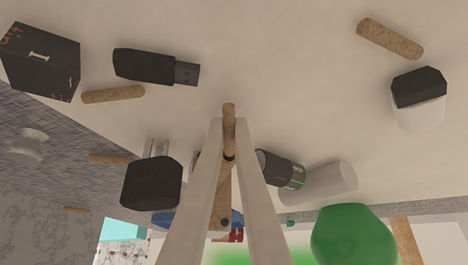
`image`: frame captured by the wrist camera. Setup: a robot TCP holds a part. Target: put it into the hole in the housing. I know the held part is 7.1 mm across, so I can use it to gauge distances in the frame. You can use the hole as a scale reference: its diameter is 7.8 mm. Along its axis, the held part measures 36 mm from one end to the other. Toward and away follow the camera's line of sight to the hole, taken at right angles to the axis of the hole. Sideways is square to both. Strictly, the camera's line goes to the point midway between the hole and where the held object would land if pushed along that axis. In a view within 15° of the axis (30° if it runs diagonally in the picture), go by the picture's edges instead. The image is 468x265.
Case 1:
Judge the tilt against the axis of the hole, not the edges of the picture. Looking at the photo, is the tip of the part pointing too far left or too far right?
It's pointing too far right.

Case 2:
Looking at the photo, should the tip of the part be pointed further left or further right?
It should be pointed further left.

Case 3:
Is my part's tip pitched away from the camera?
No.

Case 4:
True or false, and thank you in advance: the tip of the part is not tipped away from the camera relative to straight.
True

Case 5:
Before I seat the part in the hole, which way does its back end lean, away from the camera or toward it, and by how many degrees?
Away from the camera, by 15.2 degrees.
